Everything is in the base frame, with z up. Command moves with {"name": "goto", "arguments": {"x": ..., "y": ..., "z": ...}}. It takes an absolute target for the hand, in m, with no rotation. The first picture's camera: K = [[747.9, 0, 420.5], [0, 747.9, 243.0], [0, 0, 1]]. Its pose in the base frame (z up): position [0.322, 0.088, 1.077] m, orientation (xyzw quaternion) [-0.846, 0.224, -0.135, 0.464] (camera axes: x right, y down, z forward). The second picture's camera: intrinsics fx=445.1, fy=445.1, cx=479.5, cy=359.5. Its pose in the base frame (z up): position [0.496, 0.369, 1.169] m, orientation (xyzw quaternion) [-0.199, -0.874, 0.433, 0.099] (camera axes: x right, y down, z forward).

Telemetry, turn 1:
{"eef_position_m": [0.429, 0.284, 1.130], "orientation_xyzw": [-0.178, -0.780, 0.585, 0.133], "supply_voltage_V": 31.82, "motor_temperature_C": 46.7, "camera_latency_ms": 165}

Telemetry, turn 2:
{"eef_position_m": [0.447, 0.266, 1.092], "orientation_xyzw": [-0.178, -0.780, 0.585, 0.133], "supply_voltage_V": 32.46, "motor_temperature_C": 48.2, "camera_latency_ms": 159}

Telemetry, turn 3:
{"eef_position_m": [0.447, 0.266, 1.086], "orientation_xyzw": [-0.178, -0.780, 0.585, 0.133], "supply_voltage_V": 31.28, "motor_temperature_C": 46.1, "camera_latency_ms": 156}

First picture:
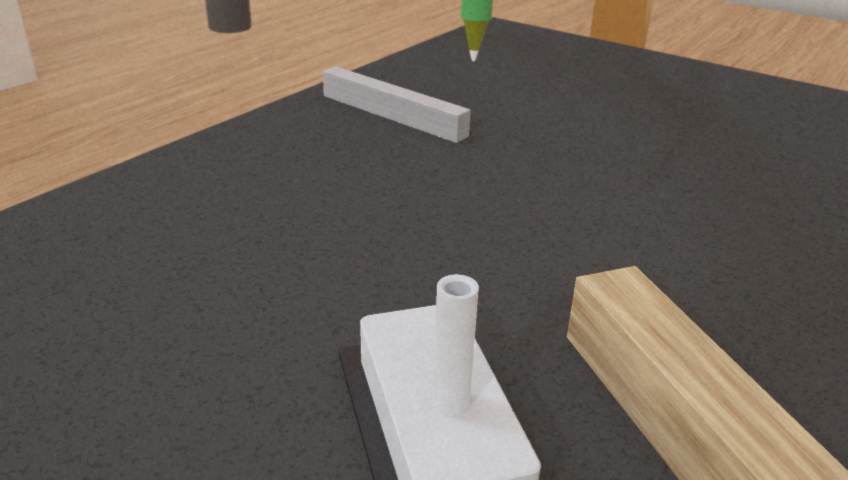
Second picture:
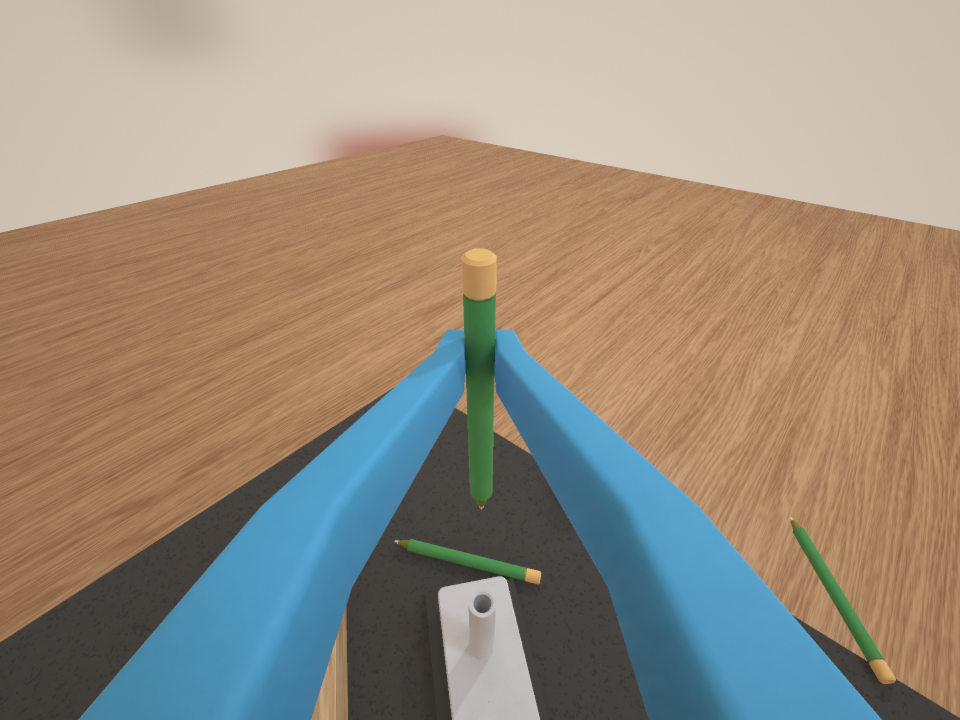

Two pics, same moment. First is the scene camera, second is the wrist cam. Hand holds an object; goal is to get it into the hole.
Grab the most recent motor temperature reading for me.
46.1 C
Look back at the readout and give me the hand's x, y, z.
[0.447, 0.266, 1.086]
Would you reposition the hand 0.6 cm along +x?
{"name": "goto", "arguments": {"x": 0.453, "y": 0.266, "z": 1.086}}
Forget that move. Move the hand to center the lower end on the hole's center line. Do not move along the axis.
{"name": "goto", "arguments": {"x": 0.447, "y": 0.267, "z": 1.086}}
